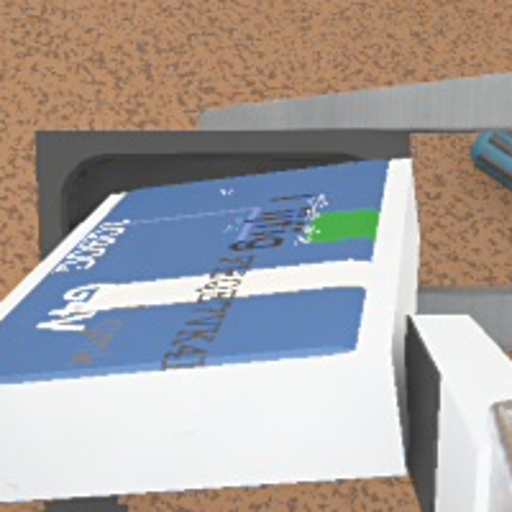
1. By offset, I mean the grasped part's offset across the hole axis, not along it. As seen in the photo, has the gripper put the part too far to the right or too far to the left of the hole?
It has put it too far to the right.

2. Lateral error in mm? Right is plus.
9.1 mm

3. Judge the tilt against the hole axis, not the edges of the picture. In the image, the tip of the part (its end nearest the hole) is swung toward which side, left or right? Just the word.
right

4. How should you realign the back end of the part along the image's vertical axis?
Tilt it up

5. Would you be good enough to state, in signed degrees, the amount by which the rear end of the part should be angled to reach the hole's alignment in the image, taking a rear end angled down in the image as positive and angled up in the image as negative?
-14°

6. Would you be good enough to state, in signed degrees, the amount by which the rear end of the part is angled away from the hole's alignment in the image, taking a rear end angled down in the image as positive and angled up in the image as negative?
+14°

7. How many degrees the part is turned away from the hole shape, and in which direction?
8° counterclockwise

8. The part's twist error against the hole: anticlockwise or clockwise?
The twist error is anticlockwise.

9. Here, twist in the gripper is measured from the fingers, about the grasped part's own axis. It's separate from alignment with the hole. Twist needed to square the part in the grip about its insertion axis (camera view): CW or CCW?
CW

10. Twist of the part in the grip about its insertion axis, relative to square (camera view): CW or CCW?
CCW

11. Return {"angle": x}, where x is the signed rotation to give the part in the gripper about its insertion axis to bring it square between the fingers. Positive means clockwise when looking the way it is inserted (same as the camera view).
{"angle": 9}
